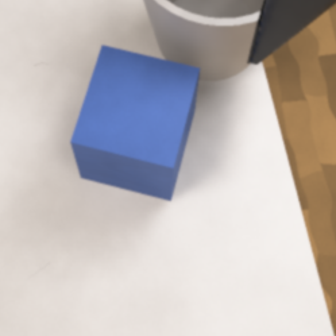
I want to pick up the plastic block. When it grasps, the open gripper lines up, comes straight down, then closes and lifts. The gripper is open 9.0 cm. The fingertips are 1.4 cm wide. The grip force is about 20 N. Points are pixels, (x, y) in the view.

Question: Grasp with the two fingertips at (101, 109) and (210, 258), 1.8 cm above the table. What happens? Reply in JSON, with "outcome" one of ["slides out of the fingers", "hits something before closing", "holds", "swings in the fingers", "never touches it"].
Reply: {"outcome": "hits something before closing"}
